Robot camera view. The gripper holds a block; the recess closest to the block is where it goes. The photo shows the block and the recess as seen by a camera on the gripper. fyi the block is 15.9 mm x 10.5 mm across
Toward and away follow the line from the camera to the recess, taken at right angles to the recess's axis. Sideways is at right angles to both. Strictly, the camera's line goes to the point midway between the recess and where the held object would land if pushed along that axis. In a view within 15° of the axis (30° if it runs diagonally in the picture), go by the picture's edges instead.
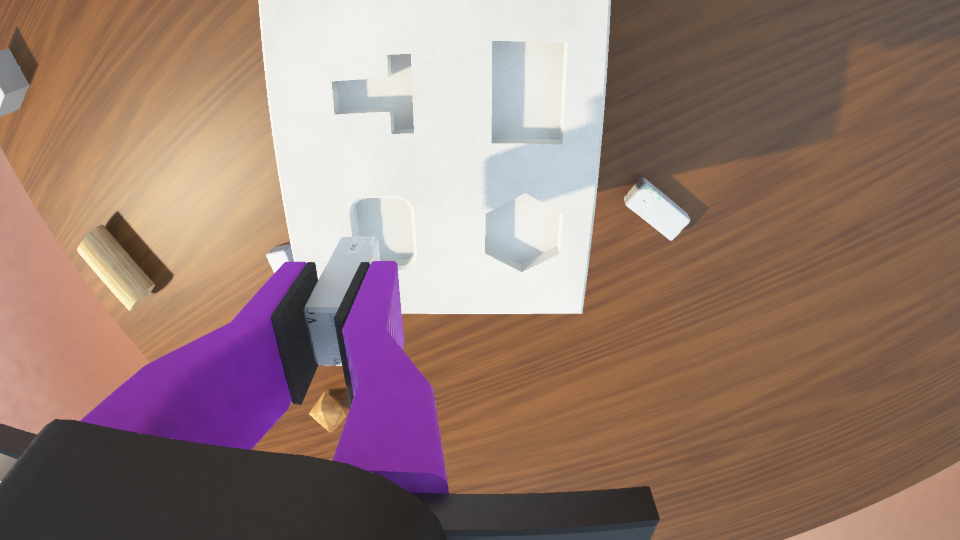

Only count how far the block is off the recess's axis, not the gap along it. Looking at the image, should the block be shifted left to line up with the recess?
No
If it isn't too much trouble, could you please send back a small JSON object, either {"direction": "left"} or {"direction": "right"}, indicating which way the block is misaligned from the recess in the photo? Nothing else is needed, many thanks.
{"direction": "left"}
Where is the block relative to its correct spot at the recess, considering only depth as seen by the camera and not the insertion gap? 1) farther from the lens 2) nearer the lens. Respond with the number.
2
